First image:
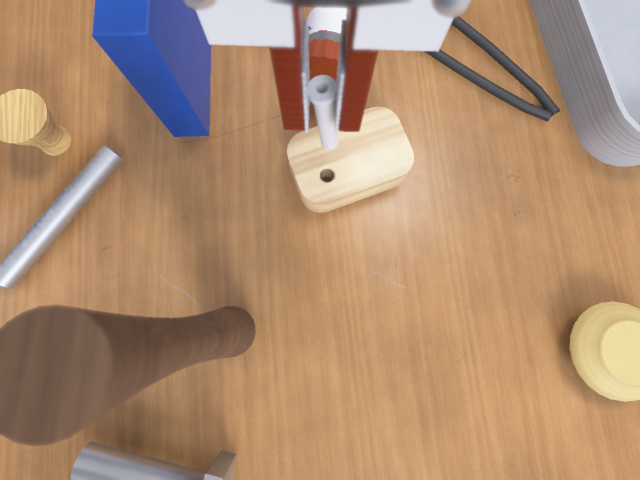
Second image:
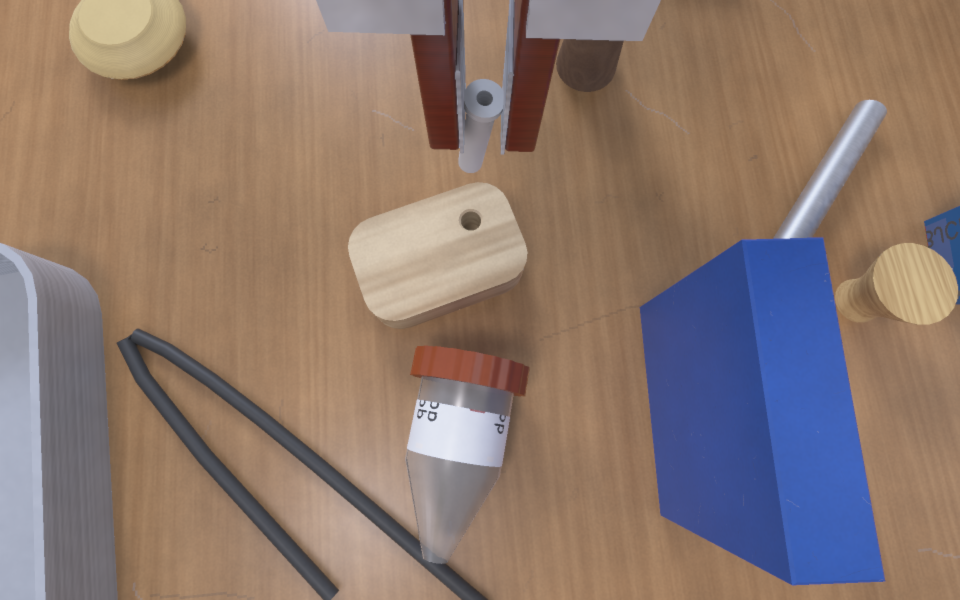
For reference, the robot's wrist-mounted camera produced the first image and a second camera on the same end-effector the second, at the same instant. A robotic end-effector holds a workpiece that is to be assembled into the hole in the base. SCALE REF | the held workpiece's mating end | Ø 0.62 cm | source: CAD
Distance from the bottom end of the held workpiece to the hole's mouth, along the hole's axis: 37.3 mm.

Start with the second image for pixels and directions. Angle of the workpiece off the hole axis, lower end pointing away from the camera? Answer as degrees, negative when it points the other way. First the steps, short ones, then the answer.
If it were straight, the workpiece would be seen about 27° from end-on
It's seen about 24° from end-on
Its upper end leans 27 - 24 = 3° towards the camera, so its lower end points away from the camera
Final answer: +3

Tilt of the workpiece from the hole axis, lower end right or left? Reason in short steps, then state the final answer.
Lower end at (470, 161)
30 mm back along its center line: (484, 99)
If it were straight, that would be at (469, 91)
The difference has a component of 15.0 px right
At about 4.99 px/mm, that's 15.0 / 4.99 = 3.0 mm
Its upper end leans asin(3.0 / 30) = 6° that way, so its lower end points left
Final answer: Left

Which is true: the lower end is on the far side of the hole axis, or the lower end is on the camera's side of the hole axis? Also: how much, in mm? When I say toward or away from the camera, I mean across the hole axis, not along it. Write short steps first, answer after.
The second image: lower end at (470, 161), hole at (470, 220)
The first image: lower end at (329, 142), hole at (327, 174)
Let g be the gap along the axis, d the offset away from the second image's camera, and s the offset to the right in the second image
s ≈ 0.1 mm
In the second image it looks 14.8 mm out along the axis: 0.36 g + 0.93 d = 14.8
In the first image it looks 11.3 mm out along the axis: 0.34 g - 0.93 d - 0.09 s = 11.3
Solving: g = 37.3 mm, d = 1.5 mm
Final answer: Far side, 1.5 mm
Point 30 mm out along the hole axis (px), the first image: (329, 146)
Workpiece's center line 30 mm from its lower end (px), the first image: (322, 89)
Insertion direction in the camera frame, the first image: [-0.01, 0.18, 0.98]
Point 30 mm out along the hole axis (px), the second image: (470, 180)
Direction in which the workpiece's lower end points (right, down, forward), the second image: [-0.11, 0.16, 0.98]
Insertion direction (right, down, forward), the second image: [-0.01, 0.21, 0.98]
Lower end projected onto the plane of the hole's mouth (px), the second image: (471, 215)
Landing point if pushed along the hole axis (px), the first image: (326, 178)
